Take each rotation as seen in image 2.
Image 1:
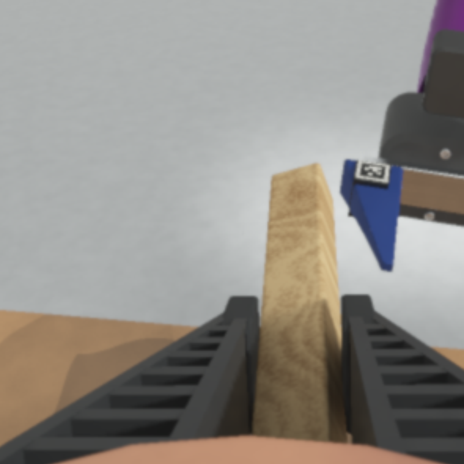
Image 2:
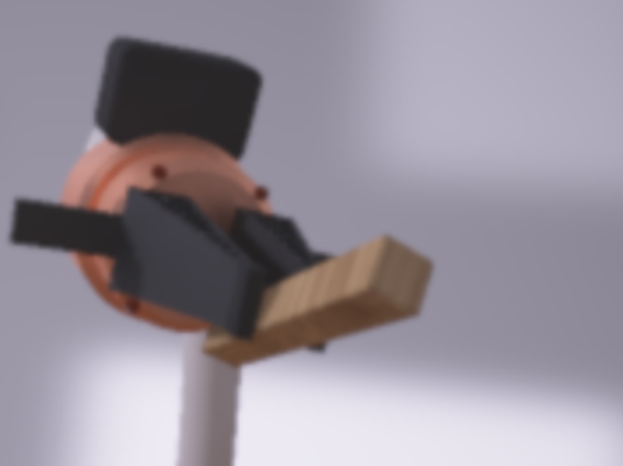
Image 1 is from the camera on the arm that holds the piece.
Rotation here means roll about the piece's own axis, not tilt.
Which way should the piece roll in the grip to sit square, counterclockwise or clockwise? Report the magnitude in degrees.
16° counterclockwise
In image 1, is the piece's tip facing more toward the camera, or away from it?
Away
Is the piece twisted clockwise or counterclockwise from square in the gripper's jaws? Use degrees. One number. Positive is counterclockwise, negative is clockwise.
-16
